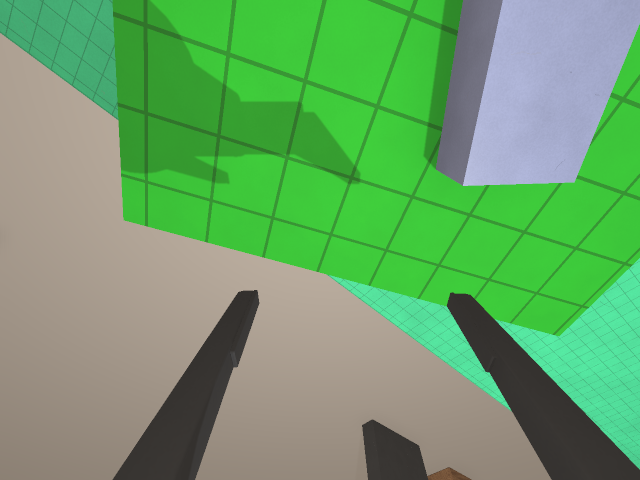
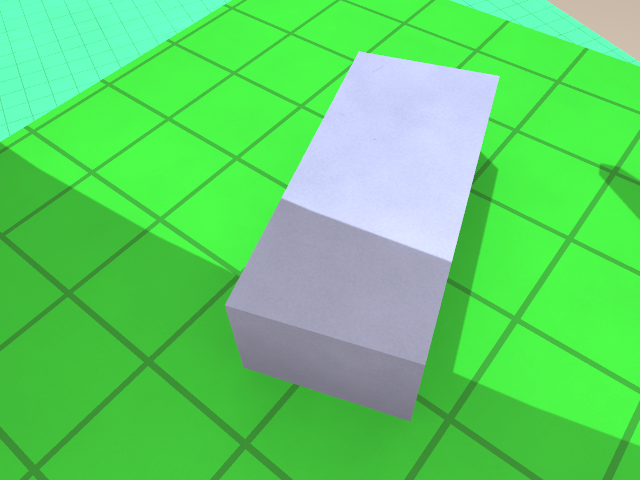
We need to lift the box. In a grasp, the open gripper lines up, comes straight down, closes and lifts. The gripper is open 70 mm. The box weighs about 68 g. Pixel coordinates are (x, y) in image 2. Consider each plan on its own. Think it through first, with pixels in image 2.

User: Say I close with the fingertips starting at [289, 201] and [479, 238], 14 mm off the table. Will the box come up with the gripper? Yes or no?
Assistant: Way in: clear.
The fingers overlap it by 24 mm from their tips.
Width at the pads: 56 mm
Once gripped, the pads press on it head-on.
Weight: about 68 g
Center of mass: [381, 210], 0 mm horizontally from the middle of where it's gripped
The pads can hold that.
Answer: Yes

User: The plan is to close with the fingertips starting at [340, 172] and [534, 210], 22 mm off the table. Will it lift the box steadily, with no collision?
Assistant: Way in: a finger hits the box at [341, 132].
Answer: No.

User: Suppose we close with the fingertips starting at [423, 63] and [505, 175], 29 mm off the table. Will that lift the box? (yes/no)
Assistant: Way in: clear.
The fingers overlap it by 10 mm from their tips.
They meet a corner or a slope.
That's too steep for friction to hold.
Answer: no

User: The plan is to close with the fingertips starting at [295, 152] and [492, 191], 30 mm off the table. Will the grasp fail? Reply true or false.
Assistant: Way in: clear.
The fingers overlap it by 8 mm from their tips.
Width at the pads: 56 mm
Once gripped, the pads press on it head-on.
Weight: about 68 g
Center of mass: [381, 210], 9 mm horizontally from the middle of where it's gripped
The pads can hold that.
Answer: false

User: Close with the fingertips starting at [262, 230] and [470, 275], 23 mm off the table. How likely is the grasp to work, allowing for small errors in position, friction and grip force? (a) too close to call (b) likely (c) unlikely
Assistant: Way in: clear.
The fingers overlap it by 16 mm from their tips.
Width at the pads: 56 mm
Once gripped, the pads press on it head-on.
Weight: about 68 g
Center of mass: [381, 210], 22 mm horizontally from the middle of where it's gripped
The pads can hold that.
Answer: b

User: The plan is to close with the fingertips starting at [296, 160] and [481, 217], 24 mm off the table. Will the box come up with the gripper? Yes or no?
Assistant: Way in: clear.
The fingers overlap it by 15 mm from their tips.
Width at the pads: 56 mm
Once gripped, the pads press on it about 5° from head-on.
Weight: about 68 g
Center of mass: [381, 210], 7 mm horizontally from the middle of where it's gripped
The pads can hold that.
Answer: Yes
